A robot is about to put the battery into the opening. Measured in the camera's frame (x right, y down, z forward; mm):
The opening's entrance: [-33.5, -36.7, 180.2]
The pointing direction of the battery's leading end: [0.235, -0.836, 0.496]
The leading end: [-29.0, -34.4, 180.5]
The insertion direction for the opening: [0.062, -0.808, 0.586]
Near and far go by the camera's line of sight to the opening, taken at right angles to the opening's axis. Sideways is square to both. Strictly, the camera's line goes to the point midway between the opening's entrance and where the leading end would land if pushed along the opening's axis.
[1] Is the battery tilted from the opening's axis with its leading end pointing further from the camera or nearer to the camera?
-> nearer

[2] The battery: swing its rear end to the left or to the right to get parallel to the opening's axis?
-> right

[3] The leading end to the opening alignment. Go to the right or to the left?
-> left
